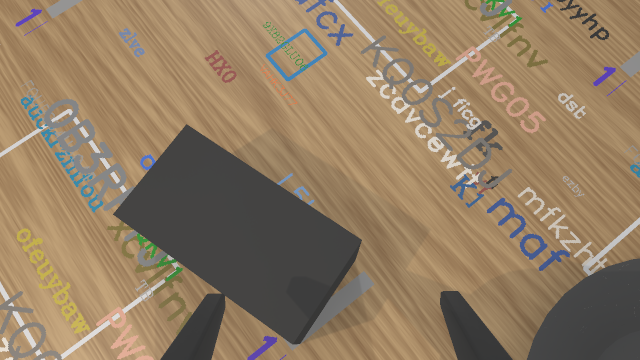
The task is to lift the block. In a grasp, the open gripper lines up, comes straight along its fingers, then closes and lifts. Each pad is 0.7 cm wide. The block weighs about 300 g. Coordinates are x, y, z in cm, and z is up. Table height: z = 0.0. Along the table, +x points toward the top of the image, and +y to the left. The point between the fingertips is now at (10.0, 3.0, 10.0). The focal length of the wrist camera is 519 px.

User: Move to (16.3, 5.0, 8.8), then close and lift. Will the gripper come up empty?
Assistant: Yes.

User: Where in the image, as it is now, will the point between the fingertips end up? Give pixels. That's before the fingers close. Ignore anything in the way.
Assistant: (283, 149)
